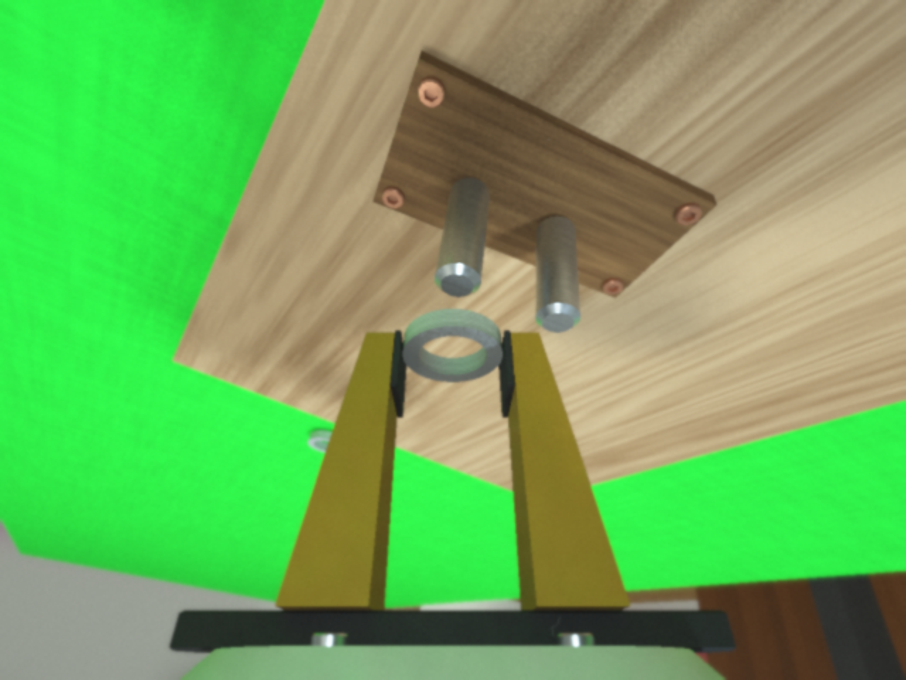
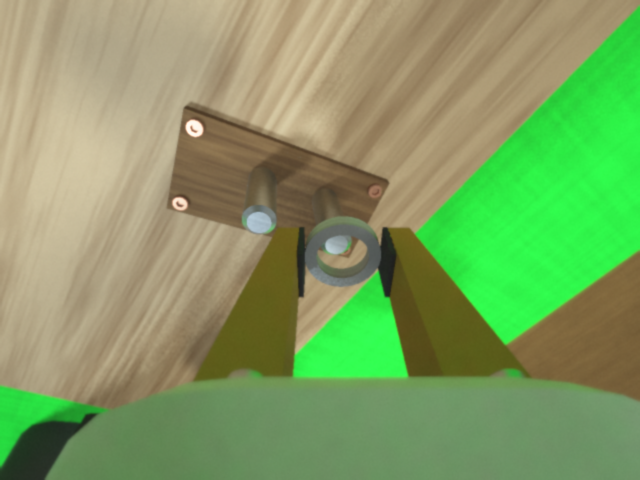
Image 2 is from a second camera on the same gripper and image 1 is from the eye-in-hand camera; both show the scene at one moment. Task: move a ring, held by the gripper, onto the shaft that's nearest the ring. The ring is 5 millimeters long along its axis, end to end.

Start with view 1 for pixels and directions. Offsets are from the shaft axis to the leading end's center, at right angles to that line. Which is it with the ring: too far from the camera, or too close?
Too far from the camera, 6.6 mm.

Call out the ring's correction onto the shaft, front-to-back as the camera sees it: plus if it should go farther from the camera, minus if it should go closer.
-6.6 mm

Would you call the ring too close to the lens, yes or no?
No

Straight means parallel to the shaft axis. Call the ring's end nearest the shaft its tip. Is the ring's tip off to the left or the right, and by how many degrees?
The left, 6°

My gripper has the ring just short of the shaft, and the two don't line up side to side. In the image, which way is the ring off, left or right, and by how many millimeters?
Right, 0.8 mm

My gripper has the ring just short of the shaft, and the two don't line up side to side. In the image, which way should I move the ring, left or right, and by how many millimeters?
Left, 0.8 mm

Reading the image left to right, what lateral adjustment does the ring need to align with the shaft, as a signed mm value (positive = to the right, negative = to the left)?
-0.8 mm
